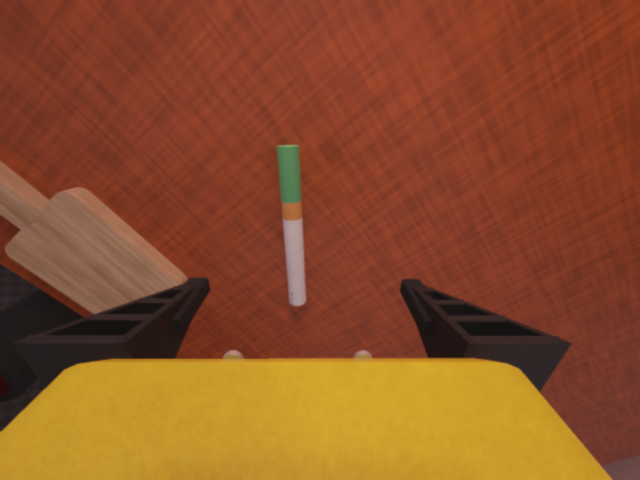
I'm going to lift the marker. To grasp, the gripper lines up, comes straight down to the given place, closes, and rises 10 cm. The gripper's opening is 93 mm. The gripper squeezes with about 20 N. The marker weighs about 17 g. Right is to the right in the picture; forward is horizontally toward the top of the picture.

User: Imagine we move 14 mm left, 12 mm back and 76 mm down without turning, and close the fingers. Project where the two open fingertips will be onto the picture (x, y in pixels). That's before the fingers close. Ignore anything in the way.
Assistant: (232, 239) and (350, 241)

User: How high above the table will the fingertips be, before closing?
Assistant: 21 mm

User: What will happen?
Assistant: The fingers miss it, and close on air.

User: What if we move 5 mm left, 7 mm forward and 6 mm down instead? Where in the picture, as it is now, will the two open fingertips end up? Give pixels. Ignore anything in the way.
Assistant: (201, 265) and (388, 267)

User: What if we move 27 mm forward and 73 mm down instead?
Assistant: (243, 191) and (373, 193)

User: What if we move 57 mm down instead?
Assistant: (242, 235) and (374, 237)

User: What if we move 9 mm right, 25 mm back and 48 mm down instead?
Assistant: (257, 272) and (387, 273)
